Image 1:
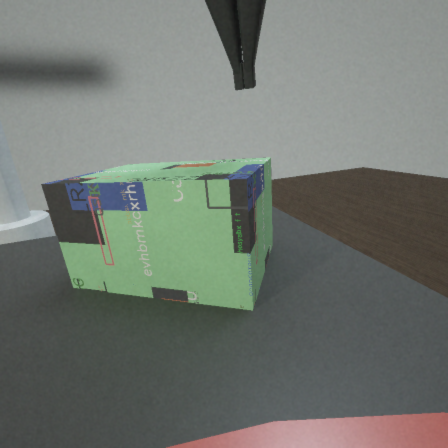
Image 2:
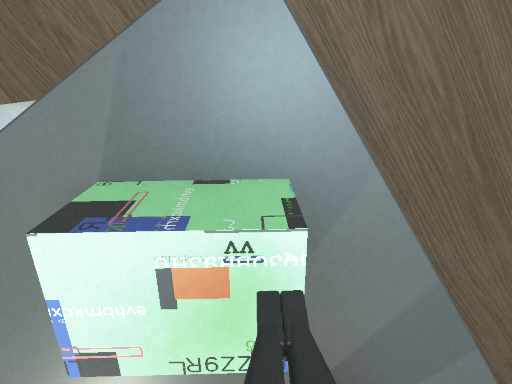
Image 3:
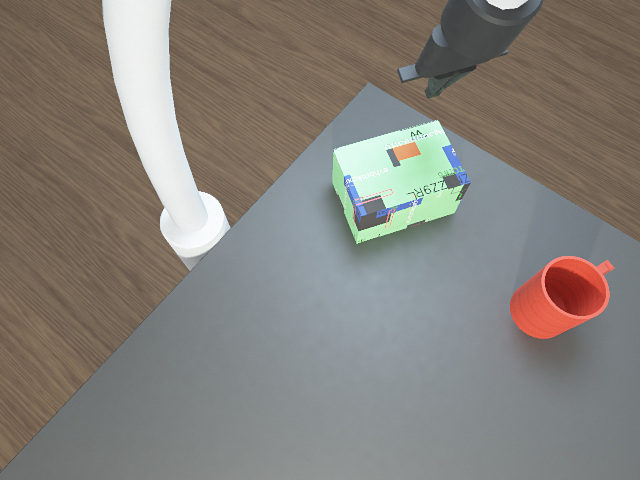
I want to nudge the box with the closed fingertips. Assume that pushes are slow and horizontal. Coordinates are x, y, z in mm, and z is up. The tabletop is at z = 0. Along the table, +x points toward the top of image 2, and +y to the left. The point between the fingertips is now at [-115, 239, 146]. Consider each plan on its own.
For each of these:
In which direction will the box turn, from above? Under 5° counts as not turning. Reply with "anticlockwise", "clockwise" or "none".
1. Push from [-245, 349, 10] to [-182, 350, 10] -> clockwise
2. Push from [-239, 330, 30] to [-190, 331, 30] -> clockwise
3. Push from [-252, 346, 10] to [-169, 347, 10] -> clockwise
